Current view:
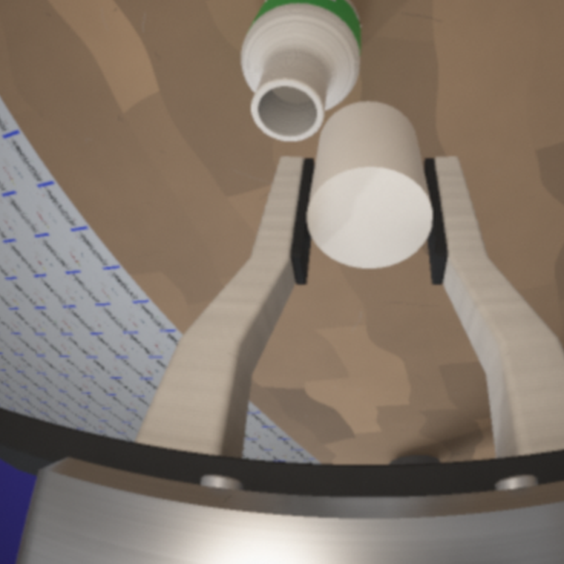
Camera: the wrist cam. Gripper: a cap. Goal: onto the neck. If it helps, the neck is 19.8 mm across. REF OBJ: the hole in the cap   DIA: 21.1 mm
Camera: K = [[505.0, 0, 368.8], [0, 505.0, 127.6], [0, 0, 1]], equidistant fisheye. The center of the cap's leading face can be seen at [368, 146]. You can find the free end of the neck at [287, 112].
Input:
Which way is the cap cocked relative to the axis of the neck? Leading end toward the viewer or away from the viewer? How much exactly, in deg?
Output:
9 deg away
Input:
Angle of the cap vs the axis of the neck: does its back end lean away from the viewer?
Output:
no
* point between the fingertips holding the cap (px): [369, 173]
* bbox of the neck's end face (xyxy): [251, 80, 323, 141]
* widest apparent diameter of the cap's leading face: 98 px
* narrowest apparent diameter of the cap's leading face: 86 px
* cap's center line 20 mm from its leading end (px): [369, 190]
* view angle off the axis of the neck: 34 deg
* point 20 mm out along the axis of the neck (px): [276, 158]
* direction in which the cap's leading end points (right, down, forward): [-0.01, -0.43, 0.90]
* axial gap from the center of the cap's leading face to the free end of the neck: 12.7 mm
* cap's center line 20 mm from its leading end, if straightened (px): [368, 202]
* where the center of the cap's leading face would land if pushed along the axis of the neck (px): [368, 117]
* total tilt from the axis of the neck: 9 deg
